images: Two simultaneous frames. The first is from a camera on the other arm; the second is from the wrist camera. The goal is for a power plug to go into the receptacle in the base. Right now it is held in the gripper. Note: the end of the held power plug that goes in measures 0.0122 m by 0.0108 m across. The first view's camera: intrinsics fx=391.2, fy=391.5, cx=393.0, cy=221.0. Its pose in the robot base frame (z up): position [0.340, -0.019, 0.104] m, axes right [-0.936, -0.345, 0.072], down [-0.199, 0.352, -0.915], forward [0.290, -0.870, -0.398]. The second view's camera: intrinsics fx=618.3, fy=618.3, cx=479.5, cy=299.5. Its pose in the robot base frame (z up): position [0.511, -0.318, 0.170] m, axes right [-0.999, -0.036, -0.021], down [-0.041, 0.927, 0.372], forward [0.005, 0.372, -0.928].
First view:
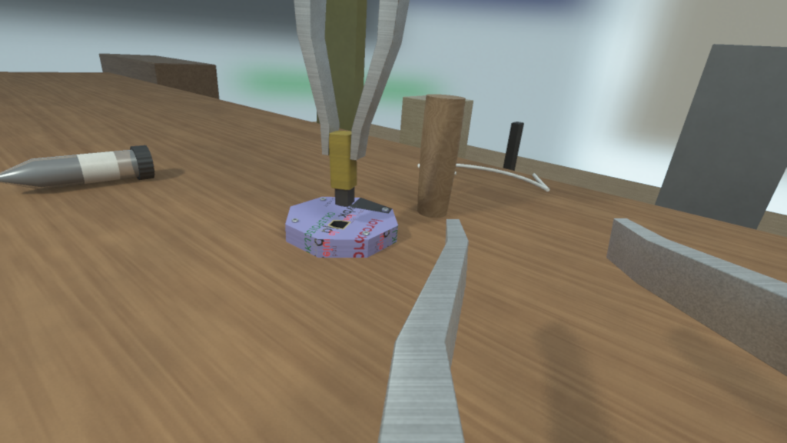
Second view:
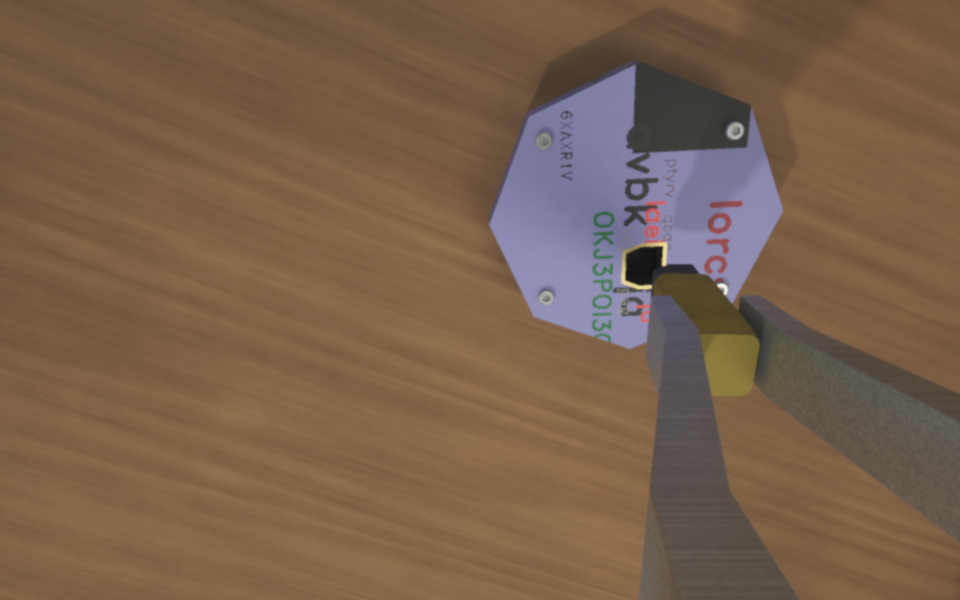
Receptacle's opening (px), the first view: (338, 224)
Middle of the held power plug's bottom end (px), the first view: (344, 203)
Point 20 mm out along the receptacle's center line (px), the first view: (339, 198)
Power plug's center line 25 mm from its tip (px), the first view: (343, 169)
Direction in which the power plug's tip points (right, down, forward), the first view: [-0.02, 0.92, 0.39]
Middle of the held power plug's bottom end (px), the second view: (670, 283)
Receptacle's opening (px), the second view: (643, 266)
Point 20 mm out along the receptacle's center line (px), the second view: (659, 288)
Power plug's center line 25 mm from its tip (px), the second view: (691, 318)
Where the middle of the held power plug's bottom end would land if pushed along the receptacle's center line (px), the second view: (656, 265)
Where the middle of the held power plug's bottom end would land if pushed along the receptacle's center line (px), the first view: (344, 224)
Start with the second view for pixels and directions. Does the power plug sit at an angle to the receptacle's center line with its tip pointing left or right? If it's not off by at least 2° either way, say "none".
Right
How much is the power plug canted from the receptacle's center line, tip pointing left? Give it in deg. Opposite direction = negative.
-3
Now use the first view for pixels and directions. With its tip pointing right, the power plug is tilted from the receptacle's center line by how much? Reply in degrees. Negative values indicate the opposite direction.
3
